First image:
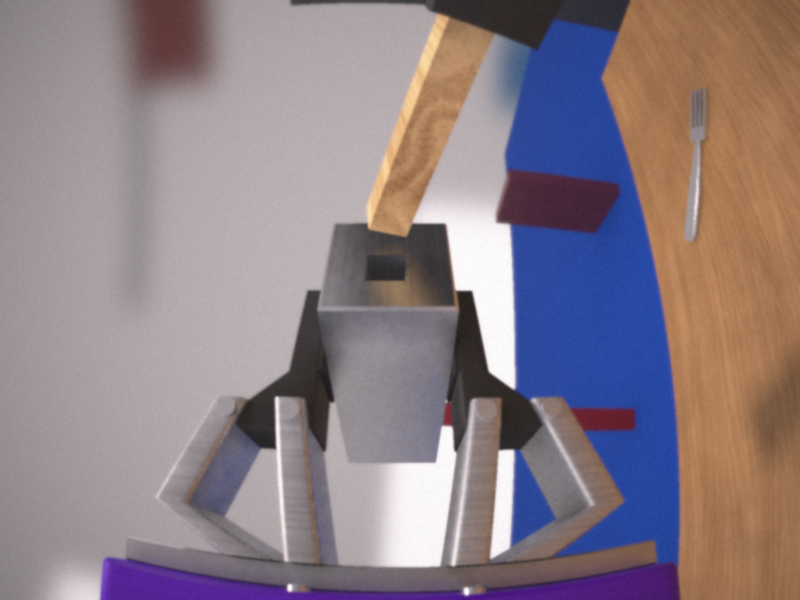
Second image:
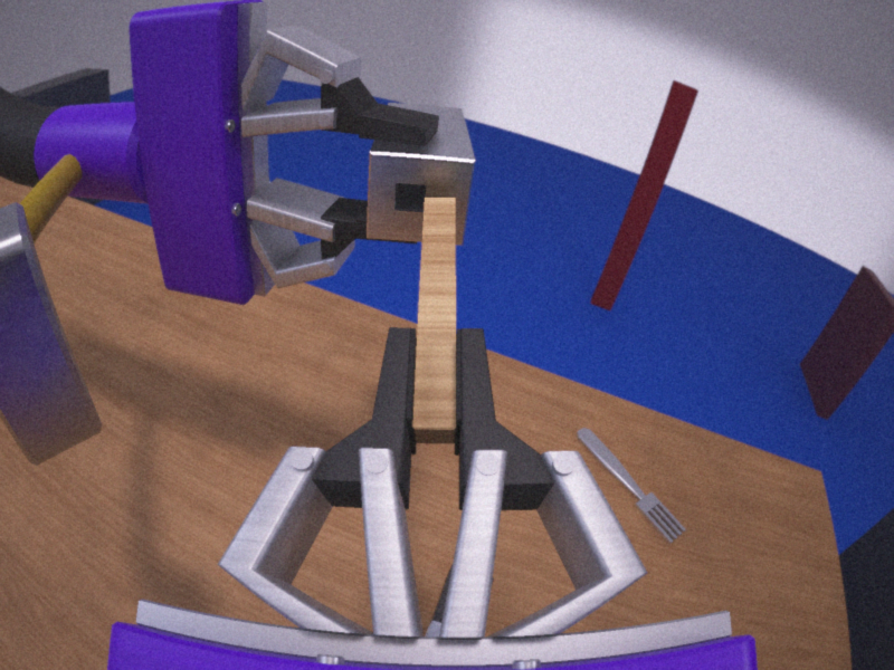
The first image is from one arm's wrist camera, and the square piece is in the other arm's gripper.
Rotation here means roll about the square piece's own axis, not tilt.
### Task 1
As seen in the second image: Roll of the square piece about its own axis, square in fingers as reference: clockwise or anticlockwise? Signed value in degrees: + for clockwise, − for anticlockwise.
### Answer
0
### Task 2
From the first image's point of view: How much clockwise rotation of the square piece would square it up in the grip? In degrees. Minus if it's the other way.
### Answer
0
